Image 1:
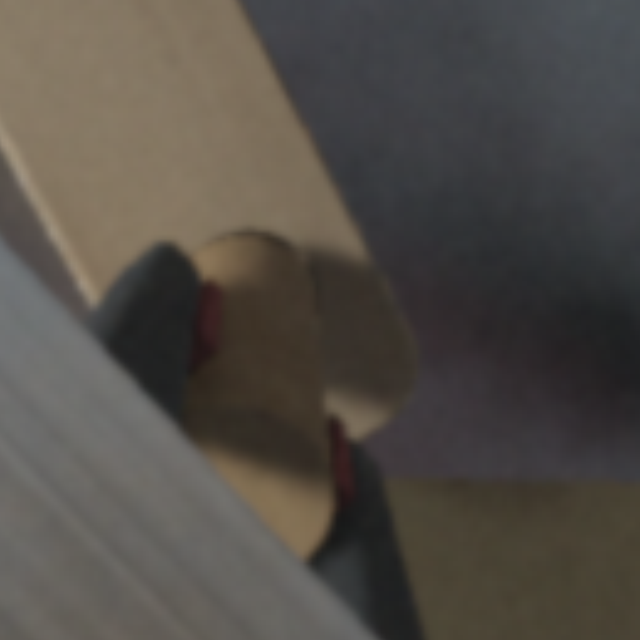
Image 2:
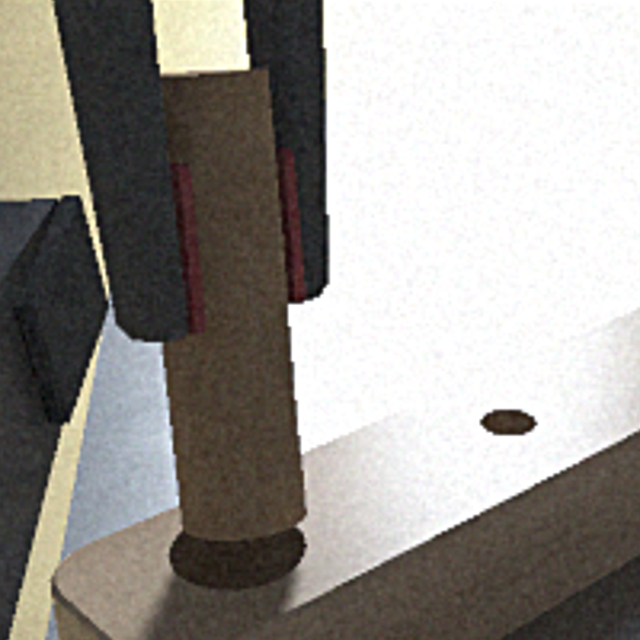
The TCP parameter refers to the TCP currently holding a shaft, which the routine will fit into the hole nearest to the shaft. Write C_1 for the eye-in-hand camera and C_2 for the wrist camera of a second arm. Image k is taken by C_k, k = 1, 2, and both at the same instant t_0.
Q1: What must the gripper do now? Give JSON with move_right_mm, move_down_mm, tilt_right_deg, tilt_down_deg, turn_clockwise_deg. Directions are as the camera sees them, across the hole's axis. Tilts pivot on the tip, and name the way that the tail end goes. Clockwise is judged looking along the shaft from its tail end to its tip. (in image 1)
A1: {"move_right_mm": 1.1, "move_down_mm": 1.2, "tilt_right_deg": 15, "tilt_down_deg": 0, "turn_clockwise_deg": 0}
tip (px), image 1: (245, 305)
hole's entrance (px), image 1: (245, 306)
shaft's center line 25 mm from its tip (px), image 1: (241, 377)
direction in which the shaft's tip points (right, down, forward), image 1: [0.01, -0.25, 0.97]
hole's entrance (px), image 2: (238, 548)
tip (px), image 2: (244, 518)
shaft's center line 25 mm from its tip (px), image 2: (225, 327)
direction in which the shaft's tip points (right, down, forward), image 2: [0.03, 0.97, 0.25]
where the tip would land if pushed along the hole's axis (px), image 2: (246, 542)
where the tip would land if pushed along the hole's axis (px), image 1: (236, 296)
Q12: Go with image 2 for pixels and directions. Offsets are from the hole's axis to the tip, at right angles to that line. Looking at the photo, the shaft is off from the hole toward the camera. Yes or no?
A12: No
